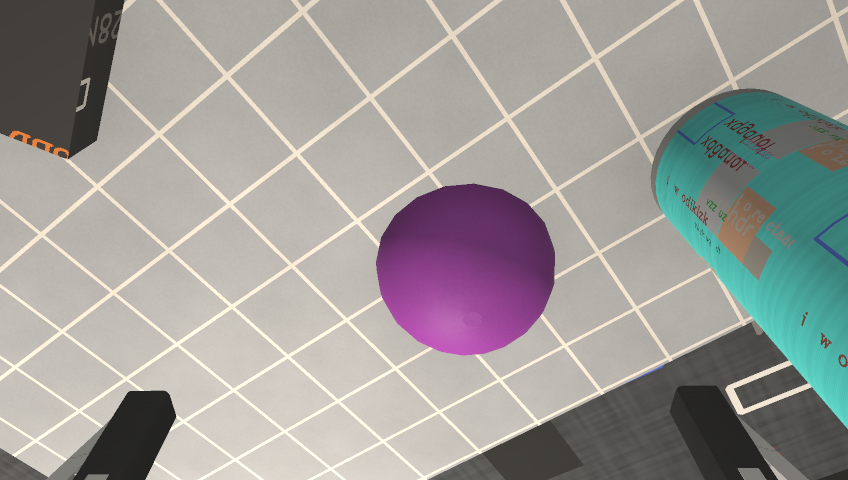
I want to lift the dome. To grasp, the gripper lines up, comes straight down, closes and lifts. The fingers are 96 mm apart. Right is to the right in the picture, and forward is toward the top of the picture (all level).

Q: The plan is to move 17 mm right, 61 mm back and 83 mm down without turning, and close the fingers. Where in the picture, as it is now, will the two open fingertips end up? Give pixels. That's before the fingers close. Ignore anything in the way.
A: [340, 355] and [594, 352]

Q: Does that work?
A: No
